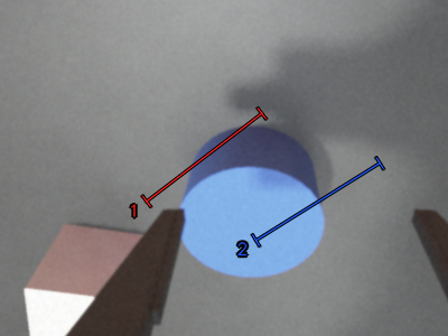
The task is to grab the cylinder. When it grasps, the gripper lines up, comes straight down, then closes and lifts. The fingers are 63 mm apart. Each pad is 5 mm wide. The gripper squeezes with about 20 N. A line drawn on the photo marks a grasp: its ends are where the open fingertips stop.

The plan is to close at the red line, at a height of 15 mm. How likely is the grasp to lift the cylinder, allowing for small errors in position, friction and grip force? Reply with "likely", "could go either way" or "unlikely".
unlikely
